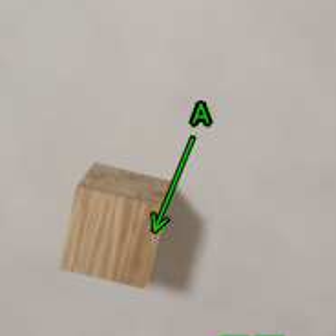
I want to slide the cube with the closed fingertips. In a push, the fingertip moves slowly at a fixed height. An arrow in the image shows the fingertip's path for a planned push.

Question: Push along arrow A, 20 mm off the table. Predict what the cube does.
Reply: It slides, and turns clockwise by about 40° (seen from above).
